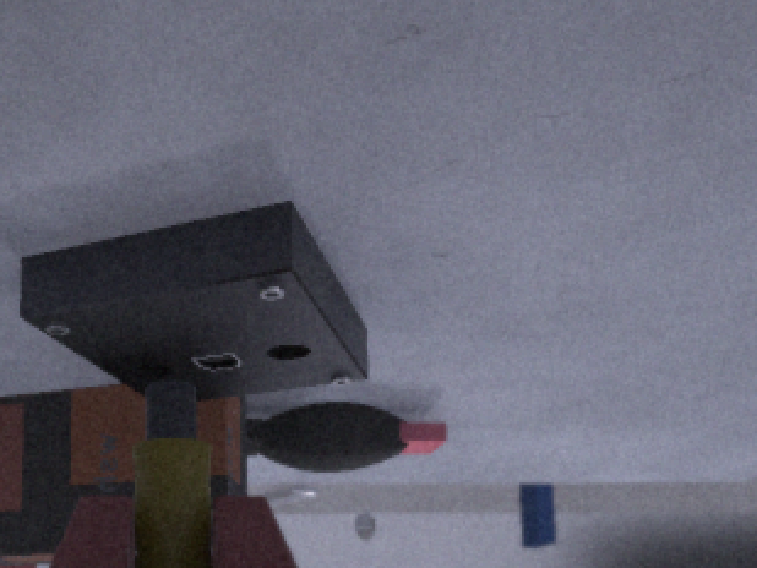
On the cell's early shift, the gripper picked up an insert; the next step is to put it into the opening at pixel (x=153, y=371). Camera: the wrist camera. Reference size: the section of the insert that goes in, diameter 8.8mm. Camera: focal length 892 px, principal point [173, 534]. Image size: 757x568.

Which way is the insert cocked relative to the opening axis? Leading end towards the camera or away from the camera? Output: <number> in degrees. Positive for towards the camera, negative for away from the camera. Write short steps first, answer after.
If it were straight, the insert would be seen about 72° from end-on
It's seen about 73° from end-on
Its rear end leans 73 - 72 = 1° away from the camera, so its leading end points towards the camera
Answer: +1

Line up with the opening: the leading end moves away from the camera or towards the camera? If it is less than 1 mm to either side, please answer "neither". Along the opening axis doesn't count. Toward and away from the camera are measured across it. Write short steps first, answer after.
Leading end at [170, 387], opening at [153, 371]
Gap along the axis ≈ 21.1 mm
Pushed straight in, it lands at [170, 271]
Its miss has a component of 98.2 px towards the camera
Scale that way ≈ 1.82 px/mm
Offset = 98.2 / 1.82 = 54.0 mm
Answer: Away
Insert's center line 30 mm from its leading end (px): [173, 560]
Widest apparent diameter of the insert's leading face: 48 px
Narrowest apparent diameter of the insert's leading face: 14 px
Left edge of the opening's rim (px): [132, 371]
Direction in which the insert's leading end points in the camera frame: [-0.01, -0.99, 0.13]
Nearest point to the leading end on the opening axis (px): [152, 459]
